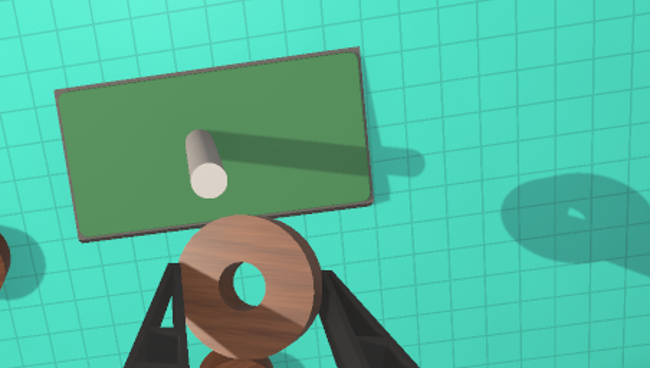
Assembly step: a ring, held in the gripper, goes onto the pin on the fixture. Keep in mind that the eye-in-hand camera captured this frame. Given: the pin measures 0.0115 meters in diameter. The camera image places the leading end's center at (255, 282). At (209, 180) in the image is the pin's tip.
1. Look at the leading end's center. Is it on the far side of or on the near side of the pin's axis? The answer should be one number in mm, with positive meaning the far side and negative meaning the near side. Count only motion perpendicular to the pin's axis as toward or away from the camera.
19.9
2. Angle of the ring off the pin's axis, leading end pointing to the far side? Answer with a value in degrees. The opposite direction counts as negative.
22
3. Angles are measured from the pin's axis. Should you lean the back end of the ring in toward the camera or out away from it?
away
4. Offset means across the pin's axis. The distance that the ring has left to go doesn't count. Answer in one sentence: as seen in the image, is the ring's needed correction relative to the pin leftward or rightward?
Its needed correction is leftward.
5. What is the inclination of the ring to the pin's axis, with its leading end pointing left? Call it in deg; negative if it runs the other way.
-16
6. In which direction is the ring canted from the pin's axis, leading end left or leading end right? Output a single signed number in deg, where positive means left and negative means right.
-16
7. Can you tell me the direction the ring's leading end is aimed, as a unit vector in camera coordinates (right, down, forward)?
[0.40, 0.11, 0.91]
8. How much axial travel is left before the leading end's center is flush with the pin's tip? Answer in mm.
Hard to tell when looking along the axis: probably 23 to 47 mm. A look from the side would settle it.
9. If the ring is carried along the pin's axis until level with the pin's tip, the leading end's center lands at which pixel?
(239, 235)
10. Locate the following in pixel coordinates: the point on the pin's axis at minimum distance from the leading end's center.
(218, 216)
